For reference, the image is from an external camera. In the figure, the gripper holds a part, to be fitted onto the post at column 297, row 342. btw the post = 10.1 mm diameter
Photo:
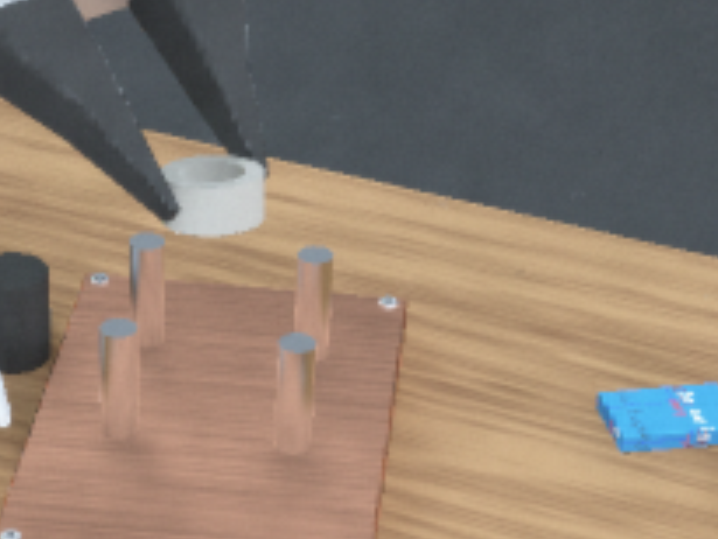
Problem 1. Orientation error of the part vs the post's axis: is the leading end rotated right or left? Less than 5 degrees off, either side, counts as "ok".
ok
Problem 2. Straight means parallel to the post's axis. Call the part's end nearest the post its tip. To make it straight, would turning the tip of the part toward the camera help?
No
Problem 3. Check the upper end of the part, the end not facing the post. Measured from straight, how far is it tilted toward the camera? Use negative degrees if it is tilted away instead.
-9°
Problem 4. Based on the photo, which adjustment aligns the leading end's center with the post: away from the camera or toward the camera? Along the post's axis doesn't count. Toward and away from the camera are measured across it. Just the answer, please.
away
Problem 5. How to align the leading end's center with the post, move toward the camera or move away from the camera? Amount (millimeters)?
away, 20.8 mm
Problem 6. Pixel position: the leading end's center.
[212, 219]
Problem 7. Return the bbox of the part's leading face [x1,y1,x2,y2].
[160, 202, 264, 236]
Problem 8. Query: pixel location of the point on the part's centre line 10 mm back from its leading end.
[211, 179]
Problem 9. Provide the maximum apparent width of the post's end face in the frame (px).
38 px
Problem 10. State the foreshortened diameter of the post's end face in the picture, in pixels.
20 px
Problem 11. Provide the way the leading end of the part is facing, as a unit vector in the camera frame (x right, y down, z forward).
[0.03, 0.87, 0.49]
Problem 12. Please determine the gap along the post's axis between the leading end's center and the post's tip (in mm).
47.0 mm
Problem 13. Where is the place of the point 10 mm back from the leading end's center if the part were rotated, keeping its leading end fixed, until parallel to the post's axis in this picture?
[213, 182]
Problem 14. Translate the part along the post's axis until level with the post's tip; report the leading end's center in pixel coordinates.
[209, 382]
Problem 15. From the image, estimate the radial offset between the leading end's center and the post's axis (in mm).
30.8 mm
